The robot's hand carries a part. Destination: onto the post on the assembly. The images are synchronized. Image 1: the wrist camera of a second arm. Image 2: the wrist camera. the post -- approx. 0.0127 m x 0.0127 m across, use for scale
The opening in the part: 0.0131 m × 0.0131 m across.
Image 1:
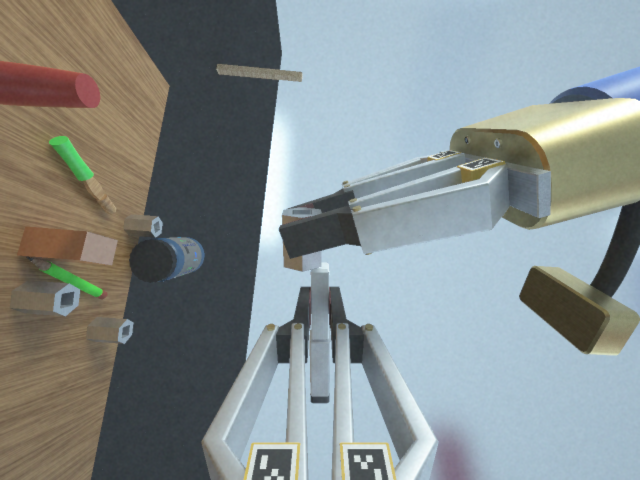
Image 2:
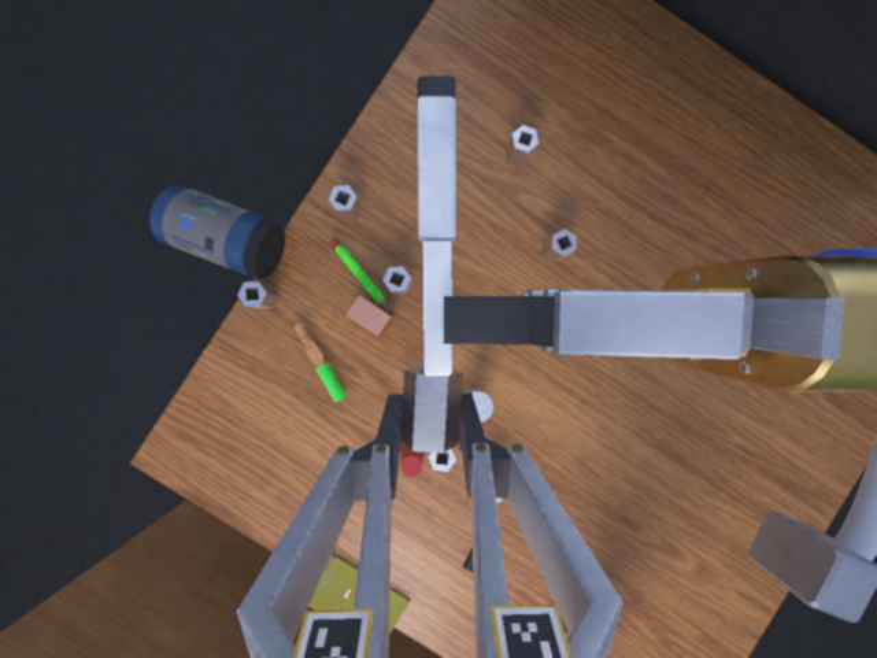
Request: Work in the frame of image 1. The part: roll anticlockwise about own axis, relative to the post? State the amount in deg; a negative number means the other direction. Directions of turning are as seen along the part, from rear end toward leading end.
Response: 3

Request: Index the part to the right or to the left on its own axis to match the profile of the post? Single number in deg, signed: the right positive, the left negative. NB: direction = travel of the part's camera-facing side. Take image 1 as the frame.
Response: -3

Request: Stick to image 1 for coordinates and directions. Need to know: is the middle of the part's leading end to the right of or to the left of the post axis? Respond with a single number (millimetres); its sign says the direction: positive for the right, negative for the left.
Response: -12.1

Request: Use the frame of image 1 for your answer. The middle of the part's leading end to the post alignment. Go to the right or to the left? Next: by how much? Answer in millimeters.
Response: Right, 12.1 mm

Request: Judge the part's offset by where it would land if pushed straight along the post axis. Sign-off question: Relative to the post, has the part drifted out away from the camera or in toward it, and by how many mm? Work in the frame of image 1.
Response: Out away from the camera, 2.4 mm

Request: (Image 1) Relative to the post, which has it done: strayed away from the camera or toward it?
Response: away

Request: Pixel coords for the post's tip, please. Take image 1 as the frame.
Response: (320, 265)

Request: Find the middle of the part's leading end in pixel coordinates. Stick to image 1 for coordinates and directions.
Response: (302, 262)

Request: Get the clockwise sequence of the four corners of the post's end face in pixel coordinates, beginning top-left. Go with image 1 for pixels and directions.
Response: (312, 262), (327, 262), (327, 269), (312, 269)

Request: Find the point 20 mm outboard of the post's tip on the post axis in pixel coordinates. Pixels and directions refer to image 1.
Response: (320, 239)

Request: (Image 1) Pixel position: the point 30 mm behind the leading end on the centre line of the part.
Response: (302, 221)

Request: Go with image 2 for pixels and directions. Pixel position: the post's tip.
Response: (437, 373)

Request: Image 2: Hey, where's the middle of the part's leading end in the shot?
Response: (433, 370)

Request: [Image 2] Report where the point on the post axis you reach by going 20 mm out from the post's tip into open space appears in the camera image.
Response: (438, 415)

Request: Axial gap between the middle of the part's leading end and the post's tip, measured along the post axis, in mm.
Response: 1.0 mm

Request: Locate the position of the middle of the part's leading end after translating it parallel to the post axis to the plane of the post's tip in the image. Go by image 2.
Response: (433, 368)

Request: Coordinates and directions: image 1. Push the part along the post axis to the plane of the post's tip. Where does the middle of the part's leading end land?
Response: (302, 264)

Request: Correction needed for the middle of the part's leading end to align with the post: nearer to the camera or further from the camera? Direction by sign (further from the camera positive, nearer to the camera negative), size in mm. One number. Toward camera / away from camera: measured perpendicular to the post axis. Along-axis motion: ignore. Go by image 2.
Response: -12.1

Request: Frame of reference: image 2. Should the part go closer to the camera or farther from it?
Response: Closer
